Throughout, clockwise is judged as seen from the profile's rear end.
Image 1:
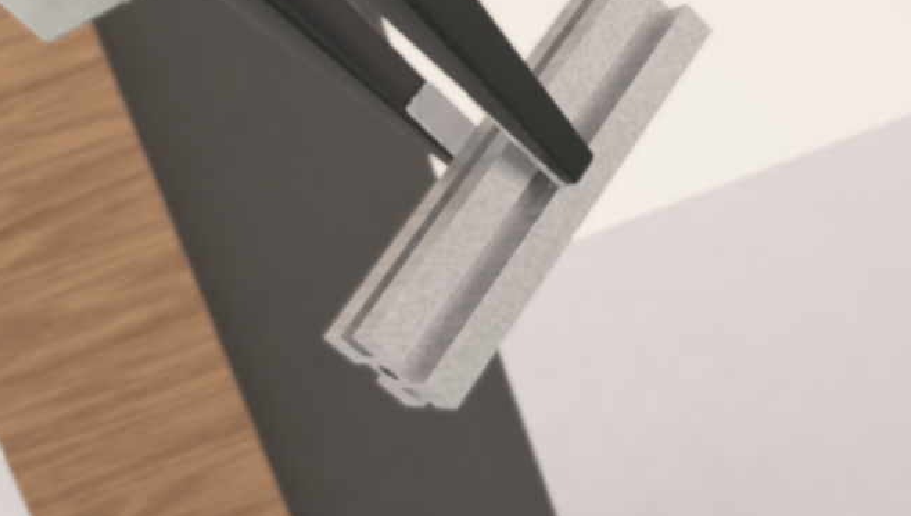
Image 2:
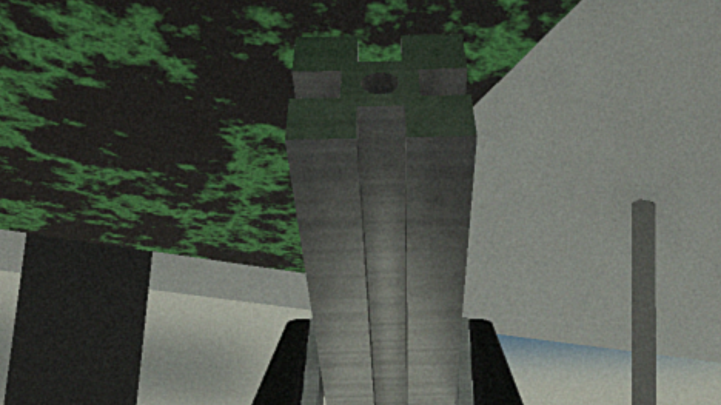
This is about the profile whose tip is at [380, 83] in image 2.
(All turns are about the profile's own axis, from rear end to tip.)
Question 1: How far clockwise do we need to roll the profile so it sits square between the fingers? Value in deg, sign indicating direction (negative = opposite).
-2
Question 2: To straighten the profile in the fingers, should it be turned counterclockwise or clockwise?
counterclockwise
